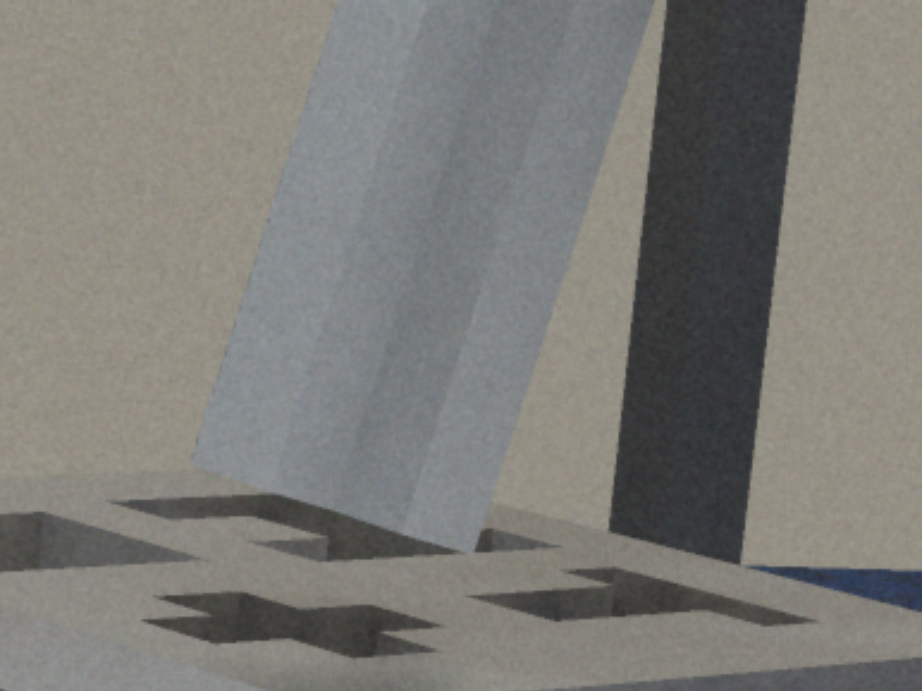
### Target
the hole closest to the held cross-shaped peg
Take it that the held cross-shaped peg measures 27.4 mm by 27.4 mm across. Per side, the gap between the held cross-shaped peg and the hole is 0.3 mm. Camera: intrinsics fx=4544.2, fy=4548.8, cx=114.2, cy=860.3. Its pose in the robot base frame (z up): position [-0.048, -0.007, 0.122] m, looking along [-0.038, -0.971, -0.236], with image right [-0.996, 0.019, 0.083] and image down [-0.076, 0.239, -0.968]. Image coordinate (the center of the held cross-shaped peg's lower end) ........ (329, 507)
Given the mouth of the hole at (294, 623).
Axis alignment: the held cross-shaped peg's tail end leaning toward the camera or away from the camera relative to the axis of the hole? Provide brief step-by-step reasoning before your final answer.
If it were straight, the held cross-shaped peg would be seen about 81° from end-on
It's seen about 89° from end-on
Its tail end leans 89 - 81 = 8° away from the camera, so its tip points toward the camera
=> away
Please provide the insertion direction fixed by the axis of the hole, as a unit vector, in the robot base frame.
[0.00, 0.00, -1.00]
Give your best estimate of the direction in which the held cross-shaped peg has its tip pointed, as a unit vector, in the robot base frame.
[0.23, 0.11, -0.97]
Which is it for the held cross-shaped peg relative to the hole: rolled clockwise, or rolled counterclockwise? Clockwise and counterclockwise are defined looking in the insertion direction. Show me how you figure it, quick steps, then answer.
Across its tip, its midline runs from (226, 471) to (437, 544)
Matched to the hole, that would run from (234, 473) to (429, 542)
So it's rolled about 4° counterclockwise
=> counterclockwise
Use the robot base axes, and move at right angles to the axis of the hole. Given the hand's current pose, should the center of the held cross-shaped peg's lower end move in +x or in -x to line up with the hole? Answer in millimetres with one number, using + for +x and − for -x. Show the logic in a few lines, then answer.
Move right ≈ -2.1 mm, along [-1.00, 0.08, 0.00]
Move away from the camera ≈ -3.8 mm, along [-0.08, -1.00, 0.00]
x: -2.1 × -1.0 + -3.8 × -0.08 = 2.4 mm
=> 2.4
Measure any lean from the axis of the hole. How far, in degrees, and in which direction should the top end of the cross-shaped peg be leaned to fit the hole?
13° to the left
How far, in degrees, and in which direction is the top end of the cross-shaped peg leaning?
13° to the right
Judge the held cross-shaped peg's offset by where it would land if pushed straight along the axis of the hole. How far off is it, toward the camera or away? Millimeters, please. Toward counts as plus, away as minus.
-3.8 mm
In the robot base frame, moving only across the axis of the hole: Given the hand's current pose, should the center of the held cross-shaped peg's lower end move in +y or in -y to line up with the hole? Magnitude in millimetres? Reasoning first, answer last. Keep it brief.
Move right ≈ -2.1 mm, along [-1.00, 0.08, 0.00]
Move away from the camera ≈ -3.8 mm, along [-0.08, -1.00, 0.00]
y: -2.1 × 0.08 + -3.8 × -1.0 = 3.6 mm
=> +y, 3.6 mm
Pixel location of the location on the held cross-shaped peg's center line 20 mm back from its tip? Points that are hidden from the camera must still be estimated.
(398, 296)
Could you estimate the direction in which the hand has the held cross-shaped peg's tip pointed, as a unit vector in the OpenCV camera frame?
[-0.30, 0.95, 0.11]
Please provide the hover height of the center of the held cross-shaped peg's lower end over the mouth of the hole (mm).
10.3 mm
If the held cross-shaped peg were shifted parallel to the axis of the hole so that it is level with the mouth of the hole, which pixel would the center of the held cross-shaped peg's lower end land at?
(318, 618)
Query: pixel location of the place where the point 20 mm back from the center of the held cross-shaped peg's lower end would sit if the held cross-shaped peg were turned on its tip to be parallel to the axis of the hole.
(350, 287)
